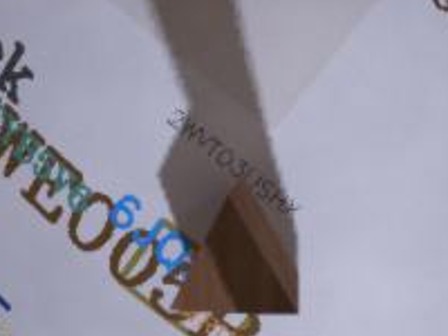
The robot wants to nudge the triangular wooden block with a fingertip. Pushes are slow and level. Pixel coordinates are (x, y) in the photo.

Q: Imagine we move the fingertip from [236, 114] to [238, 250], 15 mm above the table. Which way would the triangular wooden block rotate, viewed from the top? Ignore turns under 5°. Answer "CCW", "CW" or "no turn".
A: no turn
